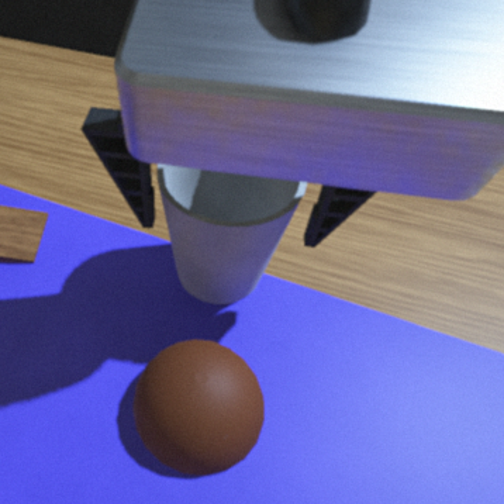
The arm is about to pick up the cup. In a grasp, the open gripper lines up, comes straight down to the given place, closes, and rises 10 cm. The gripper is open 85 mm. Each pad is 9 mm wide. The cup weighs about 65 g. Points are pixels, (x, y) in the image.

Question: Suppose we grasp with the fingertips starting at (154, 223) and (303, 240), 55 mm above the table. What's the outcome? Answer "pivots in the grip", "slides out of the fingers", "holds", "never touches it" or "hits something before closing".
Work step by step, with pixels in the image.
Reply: Way in: clear.
The fingers overlap it by 31 mm from their tips.
Width at the pads: 73 mm
Once gripped, the pads press on it about 10° from head-on.
Weight: about 65 g
Center of mass: (223, 229), 15 mm horizontally from the middle of where it's gripped
The pads can hold that.
Answer: holds
